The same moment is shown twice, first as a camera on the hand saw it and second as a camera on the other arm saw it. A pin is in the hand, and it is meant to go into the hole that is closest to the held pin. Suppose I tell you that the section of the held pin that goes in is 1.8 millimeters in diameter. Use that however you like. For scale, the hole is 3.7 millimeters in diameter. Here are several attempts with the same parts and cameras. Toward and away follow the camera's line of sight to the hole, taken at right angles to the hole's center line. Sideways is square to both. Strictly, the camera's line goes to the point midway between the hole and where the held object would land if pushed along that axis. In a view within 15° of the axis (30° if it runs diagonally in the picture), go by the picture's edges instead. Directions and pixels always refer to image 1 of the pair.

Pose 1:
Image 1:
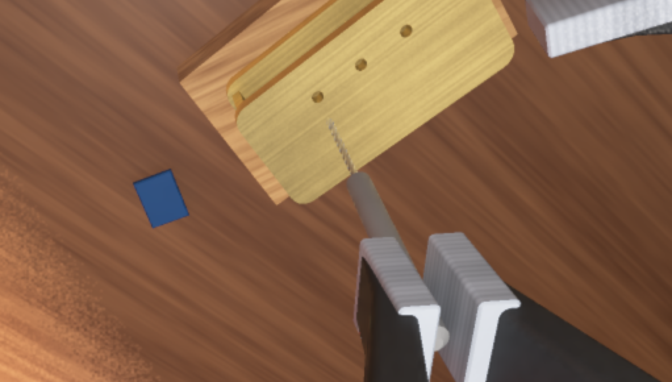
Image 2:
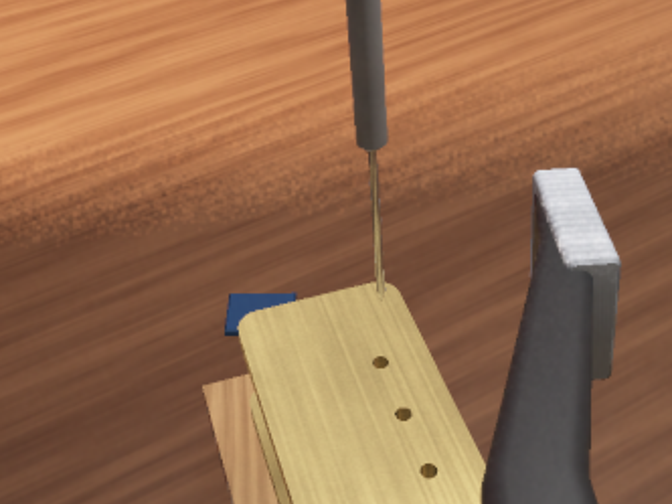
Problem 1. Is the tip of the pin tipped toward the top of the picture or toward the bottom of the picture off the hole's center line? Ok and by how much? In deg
3 degrees up

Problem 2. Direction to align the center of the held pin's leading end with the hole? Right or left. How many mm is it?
1.0 mm right

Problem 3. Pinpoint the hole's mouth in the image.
(317, 97)

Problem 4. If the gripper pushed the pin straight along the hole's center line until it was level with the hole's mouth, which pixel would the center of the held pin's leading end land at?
(314, 97)

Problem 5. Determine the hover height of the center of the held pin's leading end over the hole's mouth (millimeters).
19.6

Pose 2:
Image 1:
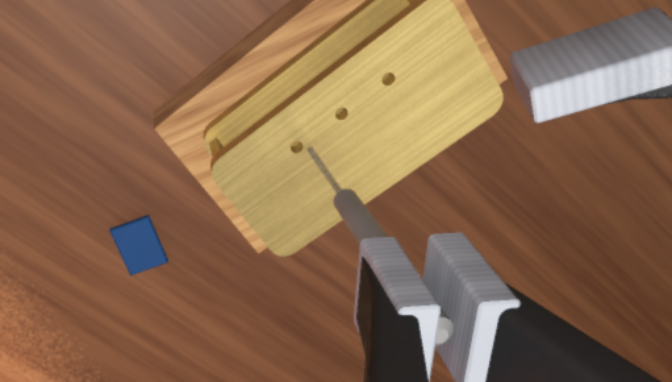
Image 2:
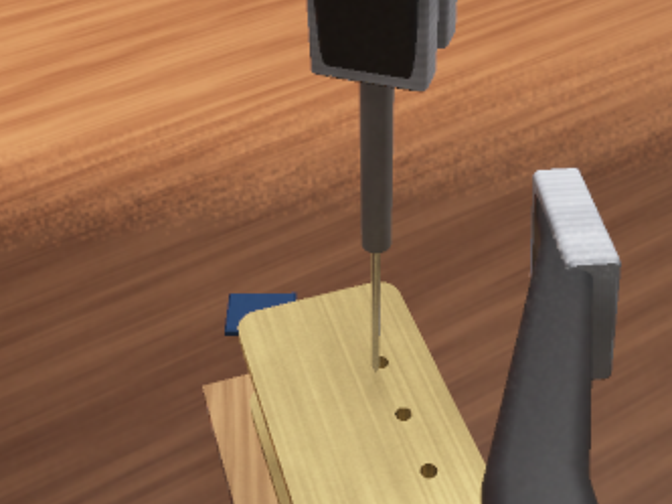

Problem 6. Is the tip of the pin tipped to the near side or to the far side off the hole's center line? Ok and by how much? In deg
0 degrees

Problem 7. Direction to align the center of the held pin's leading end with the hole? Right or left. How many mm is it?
2.9 mm left

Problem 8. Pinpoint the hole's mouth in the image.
(296, 147)

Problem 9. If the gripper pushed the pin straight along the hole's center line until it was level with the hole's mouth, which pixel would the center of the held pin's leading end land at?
(308, 146)

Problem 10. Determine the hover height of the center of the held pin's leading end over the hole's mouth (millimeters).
0.2

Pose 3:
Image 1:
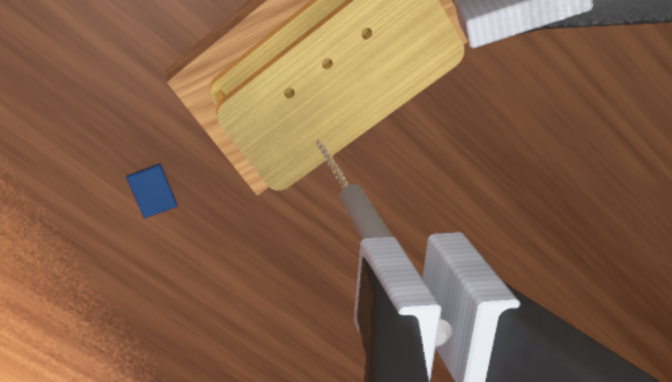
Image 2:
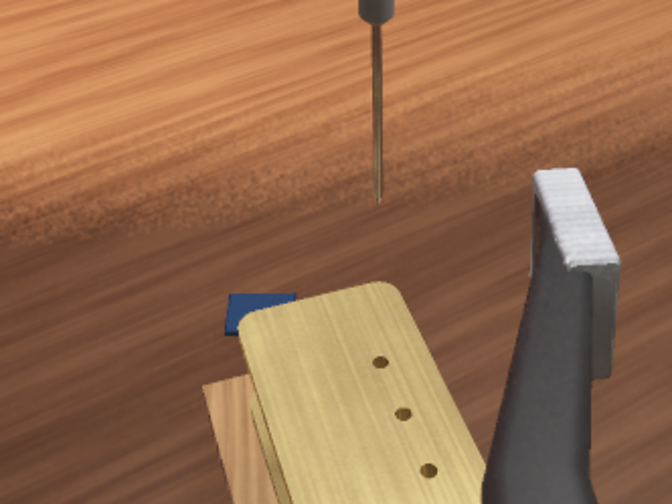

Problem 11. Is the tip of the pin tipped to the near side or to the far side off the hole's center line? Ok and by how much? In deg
0 degrees

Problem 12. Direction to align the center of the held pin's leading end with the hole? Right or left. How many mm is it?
0.0 mm

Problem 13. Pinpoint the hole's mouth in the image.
(289, 93)

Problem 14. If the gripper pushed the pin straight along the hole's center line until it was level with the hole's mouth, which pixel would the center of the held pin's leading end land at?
(289, 93)

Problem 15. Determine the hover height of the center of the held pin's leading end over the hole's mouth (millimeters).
47.8

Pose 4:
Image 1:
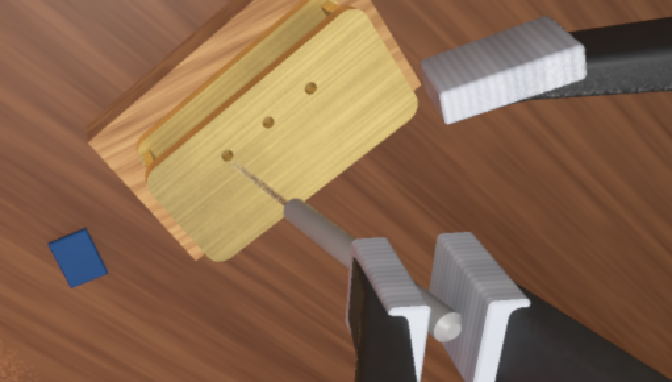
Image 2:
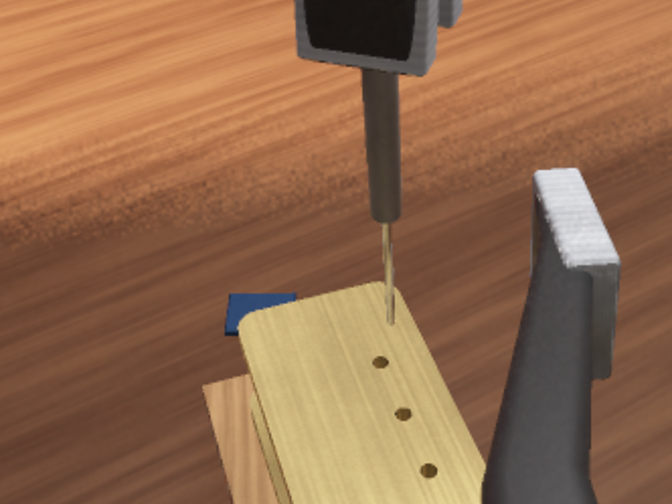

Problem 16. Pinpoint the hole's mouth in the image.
(227, 155)

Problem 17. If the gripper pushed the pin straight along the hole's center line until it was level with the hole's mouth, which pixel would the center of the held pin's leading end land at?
(223, 148)

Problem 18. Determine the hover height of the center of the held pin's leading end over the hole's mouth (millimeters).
11.2

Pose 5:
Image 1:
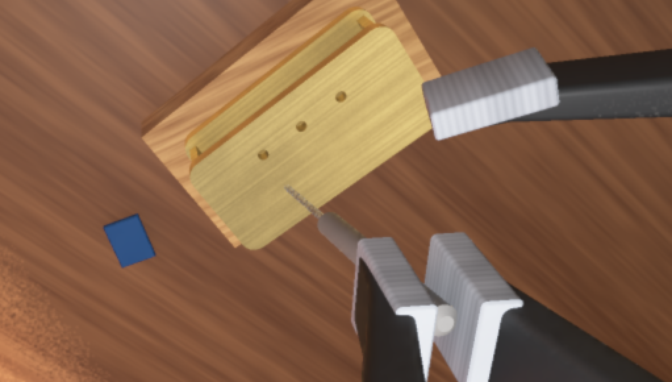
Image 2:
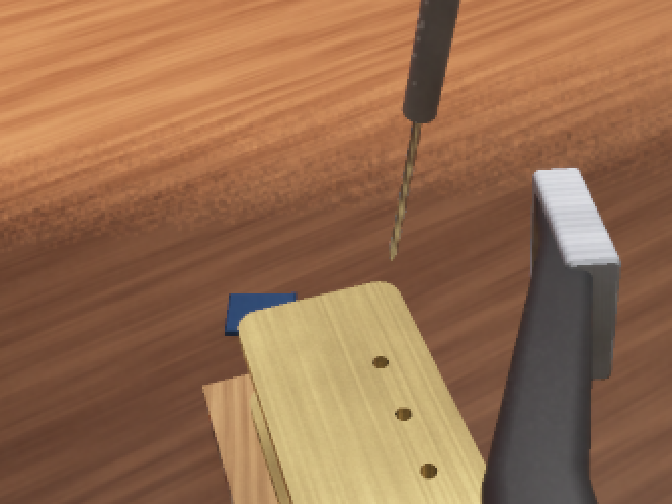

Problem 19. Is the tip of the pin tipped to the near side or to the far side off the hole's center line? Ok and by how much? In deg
6 degrees to the far side

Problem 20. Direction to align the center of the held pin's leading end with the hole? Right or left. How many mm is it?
2.5 mm left

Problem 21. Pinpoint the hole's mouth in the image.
(263, 154)

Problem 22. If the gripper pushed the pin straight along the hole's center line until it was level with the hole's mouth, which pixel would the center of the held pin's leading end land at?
(267, 146)

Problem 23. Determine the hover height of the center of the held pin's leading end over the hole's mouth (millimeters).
34.5
